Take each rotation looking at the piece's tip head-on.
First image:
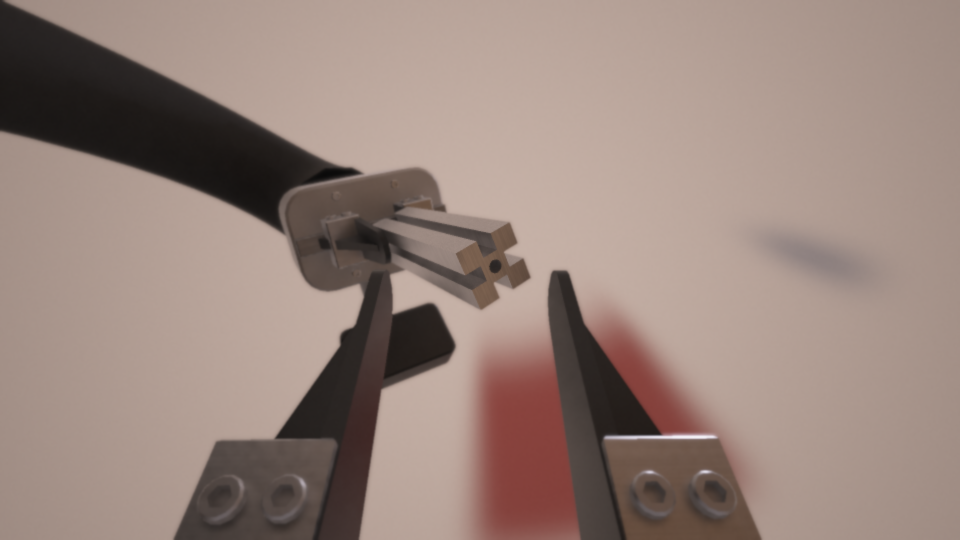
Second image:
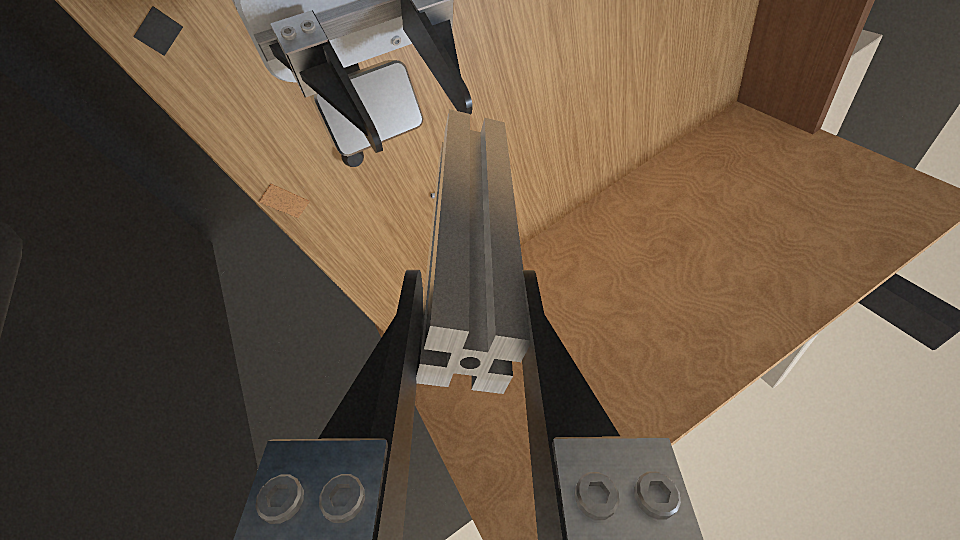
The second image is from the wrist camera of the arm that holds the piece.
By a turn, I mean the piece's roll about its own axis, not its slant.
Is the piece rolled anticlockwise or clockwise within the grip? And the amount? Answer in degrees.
Anticlockwise, 13°
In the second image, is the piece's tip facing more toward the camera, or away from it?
Away
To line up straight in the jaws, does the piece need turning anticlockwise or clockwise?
Clockwise
